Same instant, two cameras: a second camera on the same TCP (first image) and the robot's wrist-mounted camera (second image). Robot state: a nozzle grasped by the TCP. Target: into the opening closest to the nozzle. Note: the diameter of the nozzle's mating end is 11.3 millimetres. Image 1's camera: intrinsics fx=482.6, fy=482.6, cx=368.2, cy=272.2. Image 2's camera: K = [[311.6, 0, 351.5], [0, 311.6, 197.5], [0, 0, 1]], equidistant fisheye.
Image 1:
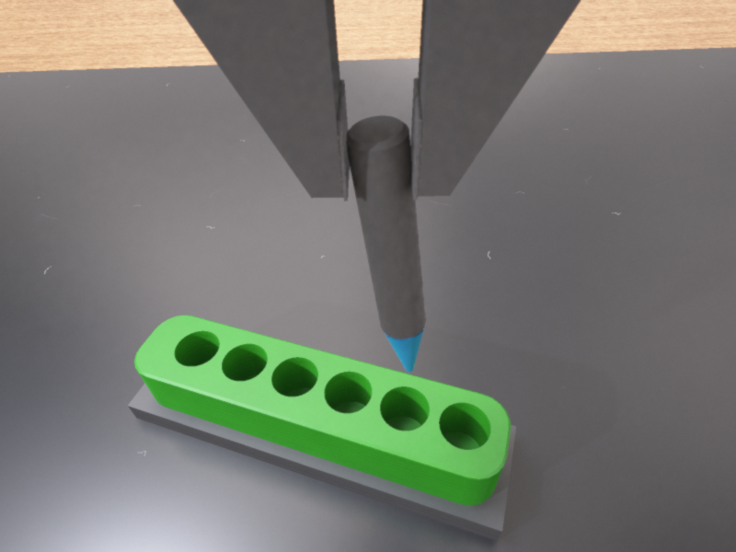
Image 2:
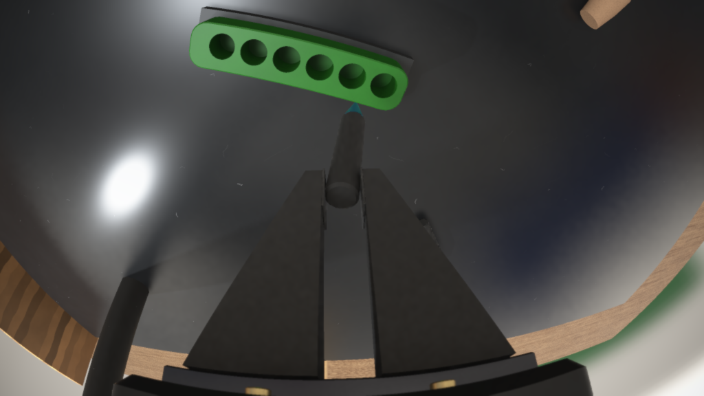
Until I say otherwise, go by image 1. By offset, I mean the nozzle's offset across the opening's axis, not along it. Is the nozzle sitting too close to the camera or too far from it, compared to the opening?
Too close
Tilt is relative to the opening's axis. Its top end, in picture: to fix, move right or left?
right
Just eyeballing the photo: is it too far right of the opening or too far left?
It's too far right.
